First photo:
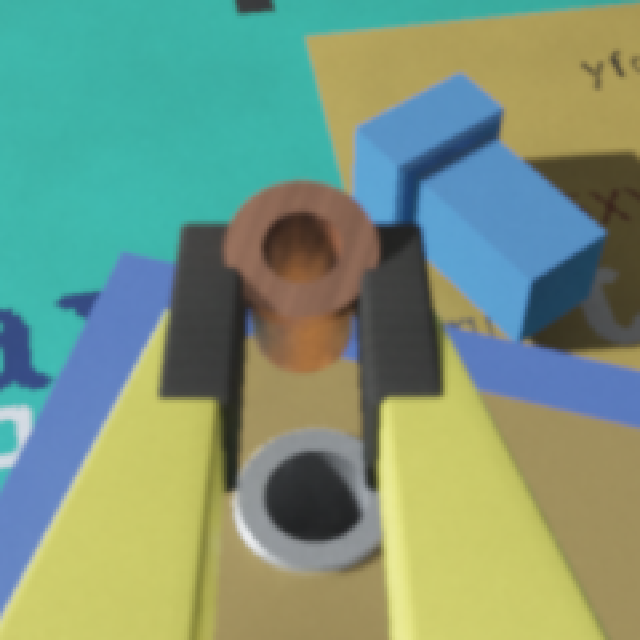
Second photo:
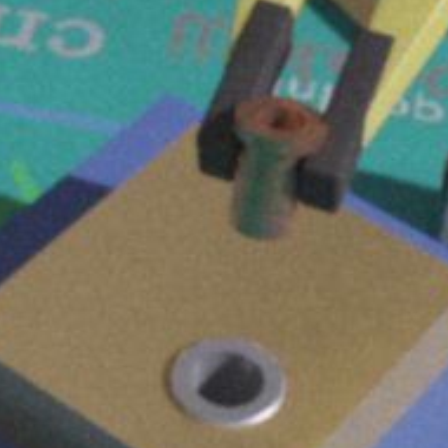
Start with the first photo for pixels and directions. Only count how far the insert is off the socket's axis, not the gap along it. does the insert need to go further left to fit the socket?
no

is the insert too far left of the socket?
yes

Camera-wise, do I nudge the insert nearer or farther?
farther

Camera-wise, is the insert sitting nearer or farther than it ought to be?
nearer

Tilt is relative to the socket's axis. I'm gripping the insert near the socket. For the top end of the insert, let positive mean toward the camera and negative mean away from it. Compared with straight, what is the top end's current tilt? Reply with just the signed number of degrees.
13

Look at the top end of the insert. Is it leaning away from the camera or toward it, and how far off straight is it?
Toward the camera, 13 degrees
